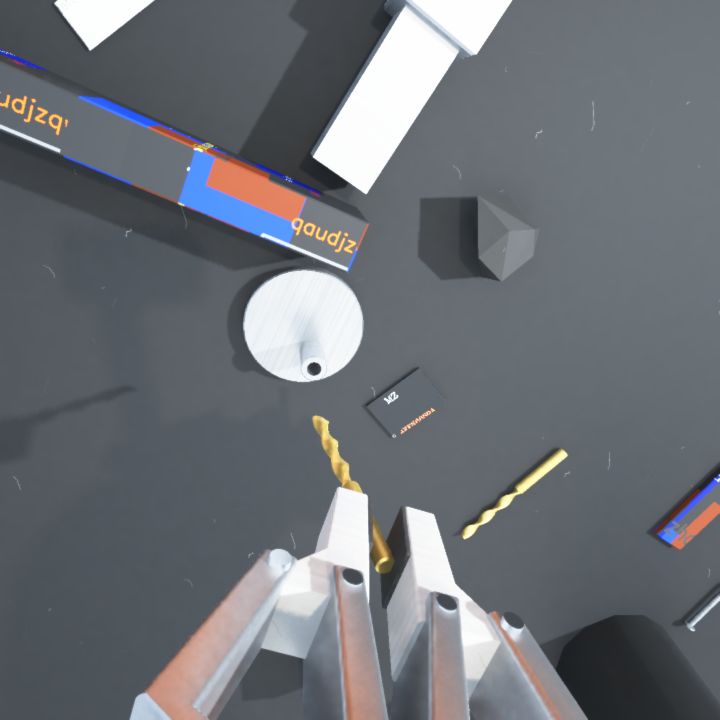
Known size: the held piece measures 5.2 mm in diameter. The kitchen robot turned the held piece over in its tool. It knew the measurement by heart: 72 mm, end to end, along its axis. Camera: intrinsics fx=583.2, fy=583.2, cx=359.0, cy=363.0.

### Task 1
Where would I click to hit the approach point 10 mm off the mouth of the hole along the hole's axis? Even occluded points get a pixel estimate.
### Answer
(315, 378)

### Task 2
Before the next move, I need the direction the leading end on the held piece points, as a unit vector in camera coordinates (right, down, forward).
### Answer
[-0.29, -0.42, 0.86]

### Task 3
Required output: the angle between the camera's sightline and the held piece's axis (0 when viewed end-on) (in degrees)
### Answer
34

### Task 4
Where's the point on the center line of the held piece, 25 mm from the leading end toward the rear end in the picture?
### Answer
(337, 459)

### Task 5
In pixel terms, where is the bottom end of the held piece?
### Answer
(319, 419)

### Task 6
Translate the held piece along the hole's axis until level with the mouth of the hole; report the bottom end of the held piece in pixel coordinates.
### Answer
(313, 369)

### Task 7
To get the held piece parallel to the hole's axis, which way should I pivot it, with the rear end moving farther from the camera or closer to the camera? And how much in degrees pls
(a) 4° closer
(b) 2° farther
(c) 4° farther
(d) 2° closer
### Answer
a

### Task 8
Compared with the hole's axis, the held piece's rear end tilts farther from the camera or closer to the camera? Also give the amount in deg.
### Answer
4° farther

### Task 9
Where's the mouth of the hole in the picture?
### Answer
(314, 369)

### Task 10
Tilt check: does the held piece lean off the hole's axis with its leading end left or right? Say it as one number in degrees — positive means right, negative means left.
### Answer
-10

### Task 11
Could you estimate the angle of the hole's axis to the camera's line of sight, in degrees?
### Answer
24

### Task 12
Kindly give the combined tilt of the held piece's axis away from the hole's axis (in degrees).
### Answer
11
